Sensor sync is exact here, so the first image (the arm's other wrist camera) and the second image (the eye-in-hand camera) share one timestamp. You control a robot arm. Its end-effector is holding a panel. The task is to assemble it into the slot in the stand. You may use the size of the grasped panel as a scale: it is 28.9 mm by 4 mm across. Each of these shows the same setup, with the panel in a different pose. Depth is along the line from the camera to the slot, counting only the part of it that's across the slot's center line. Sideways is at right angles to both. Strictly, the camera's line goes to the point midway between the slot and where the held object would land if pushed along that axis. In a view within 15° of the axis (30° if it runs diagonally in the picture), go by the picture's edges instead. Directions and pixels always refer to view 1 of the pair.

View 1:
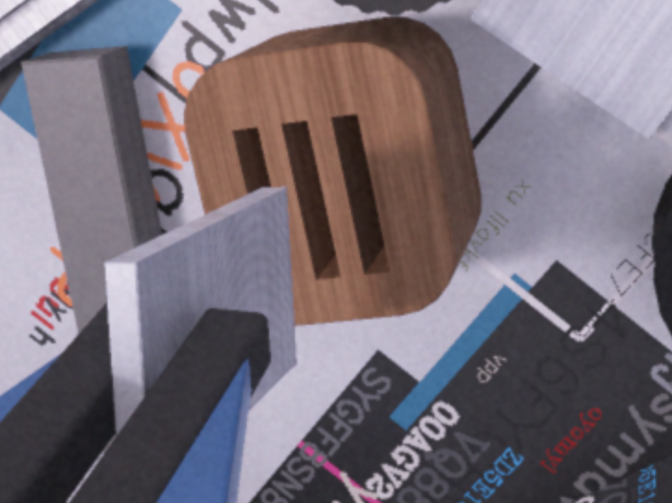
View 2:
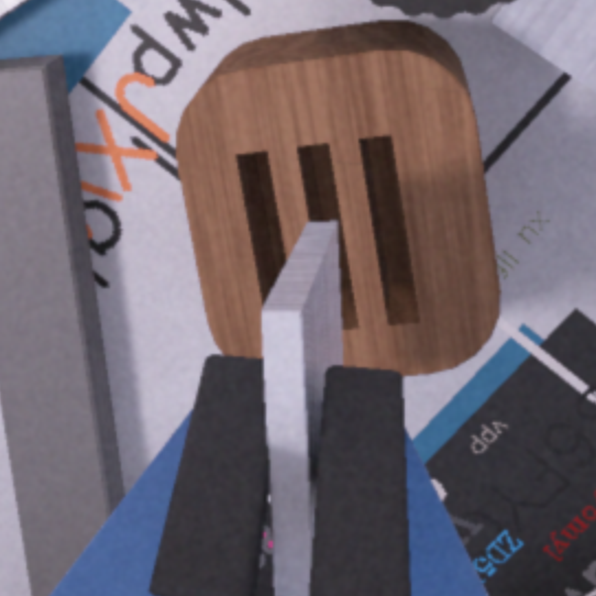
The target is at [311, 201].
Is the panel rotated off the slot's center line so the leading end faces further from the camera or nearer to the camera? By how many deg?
Further, 5.1 degrees
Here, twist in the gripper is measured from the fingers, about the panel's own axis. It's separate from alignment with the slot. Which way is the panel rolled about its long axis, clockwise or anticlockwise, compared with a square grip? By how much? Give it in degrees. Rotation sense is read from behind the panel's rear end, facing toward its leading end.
Anticlockwise, 6.2 degrees
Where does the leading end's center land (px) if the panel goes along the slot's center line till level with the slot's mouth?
[318, 232]
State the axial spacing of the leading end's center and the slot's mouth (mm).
17 mm

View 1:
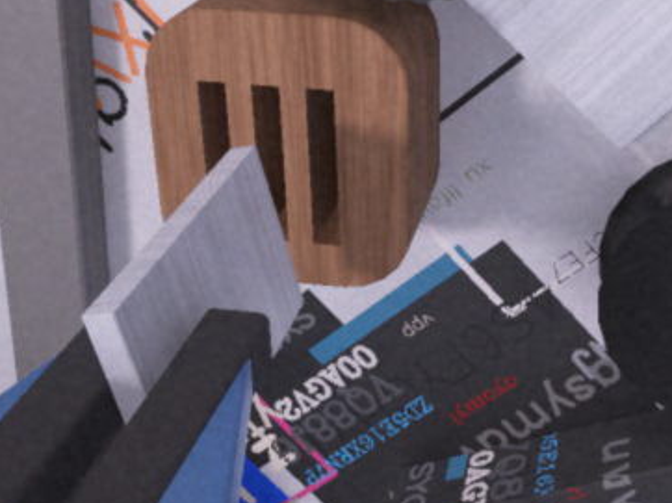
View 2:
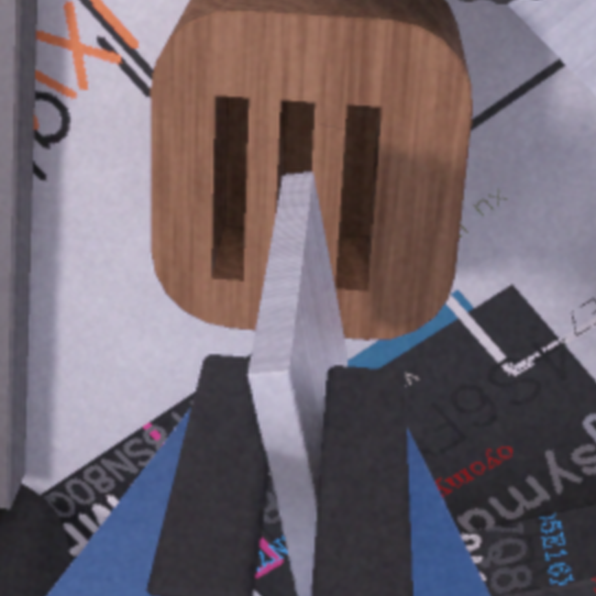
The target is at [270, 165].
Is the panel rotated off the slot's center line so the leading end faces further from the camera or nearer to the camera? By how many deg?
Nearer, 0.6 degrees
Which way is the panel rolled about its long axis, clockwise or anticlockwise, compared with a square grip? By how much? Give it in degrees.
Anticlockwise, 12.4 degrees
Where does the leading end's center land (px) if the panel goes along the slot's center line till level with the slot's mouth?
[295, 189]
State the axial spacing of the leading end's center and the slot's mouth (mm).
12 mm
